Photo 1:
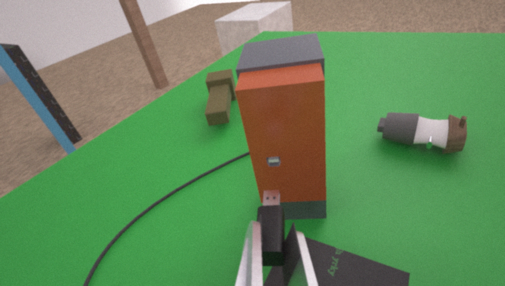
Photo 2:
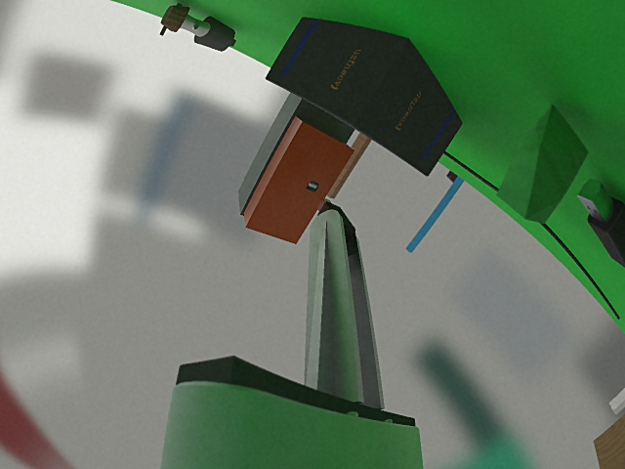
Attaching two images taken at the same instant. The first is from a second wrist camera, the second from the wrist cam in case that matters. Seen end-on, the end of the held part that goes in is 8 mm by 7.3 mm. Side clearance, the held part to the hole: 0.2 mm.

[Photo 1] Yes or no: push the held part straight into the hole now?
Yes. It's lined up and straight, so guide it straight in.
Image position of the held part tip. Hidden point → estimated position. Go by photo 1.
(272, 194)
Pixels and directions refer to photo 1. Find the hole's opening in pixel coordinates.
(273, 161)
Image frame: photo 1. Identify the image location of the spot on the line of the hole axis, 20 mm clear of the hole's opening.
(272, 185)
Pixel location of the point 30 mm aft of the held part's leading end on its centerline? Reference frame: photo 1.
(270, 244)
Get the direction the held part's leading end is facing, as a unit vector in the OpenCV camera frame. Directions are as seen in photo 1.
[0.08, -0.62, 0.78]
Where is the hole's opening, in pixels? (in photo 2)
(312, 186)
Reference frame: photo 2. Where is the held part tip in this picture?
(323, 203)
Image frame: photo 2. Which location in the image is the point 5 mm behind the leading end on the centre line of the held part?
(325, 206)
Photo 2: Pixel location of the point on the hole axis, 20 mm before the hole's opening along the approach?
(320, 198)
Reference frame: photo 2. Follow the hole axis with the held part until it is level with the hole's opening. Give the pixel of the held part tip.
(312, 186)
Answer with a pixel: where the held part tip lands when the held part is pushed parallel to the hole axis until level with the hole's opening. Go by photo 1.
(273, 161)
